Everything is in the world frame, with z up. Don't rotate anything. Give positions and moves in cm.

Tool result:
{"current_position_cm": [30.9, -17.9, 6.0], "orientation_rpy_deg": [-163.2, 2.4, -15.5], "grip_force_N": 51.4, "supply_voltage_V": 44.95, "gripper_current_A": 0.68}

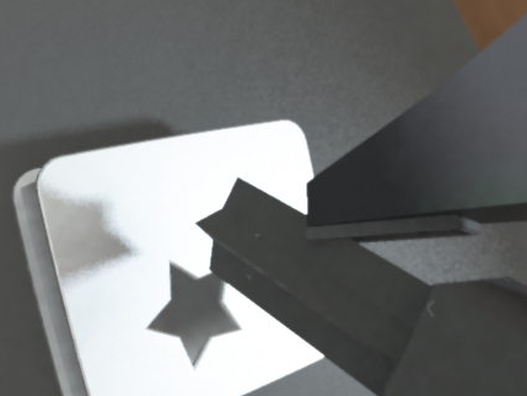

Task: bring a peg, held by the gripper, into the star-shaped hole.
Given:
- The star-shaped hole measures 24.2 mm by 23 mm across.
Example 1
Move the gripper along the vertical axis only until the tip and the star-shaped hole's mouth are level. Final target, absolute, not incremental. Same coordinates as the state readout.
[30.9, -17.9, 4.3]
